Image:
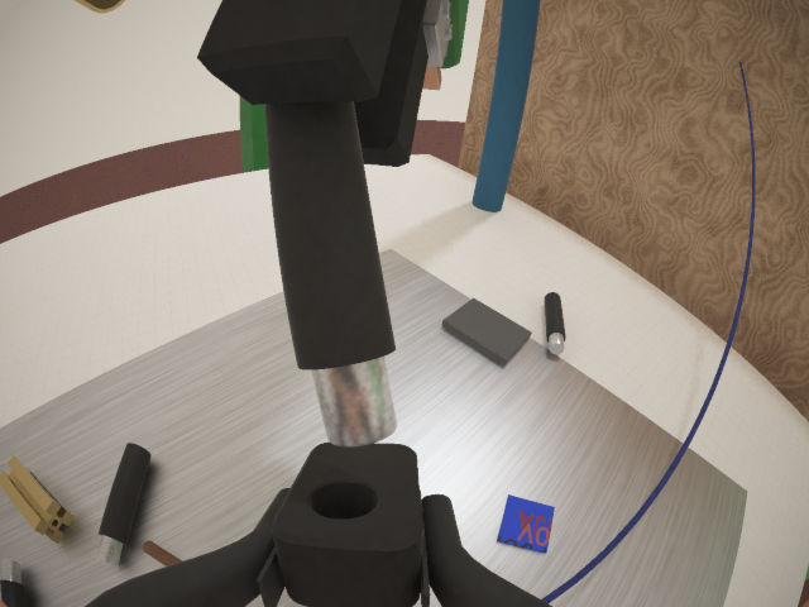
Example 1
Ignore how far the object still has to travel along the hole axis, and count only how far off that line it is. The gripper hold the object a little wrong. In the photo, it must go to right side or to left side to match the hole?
Left side

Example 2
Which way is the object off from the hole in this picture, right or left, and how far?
Right, 4 mm

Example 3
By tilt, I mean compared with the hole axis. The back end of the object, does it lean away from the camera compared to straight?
Yes

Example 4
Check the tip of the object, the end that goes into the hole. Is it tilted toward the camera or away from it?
Toward the camera

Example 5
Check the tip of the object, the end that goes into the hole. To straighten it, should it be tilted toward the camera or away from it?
Away from it

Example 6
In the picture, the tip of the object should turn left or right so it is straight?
left
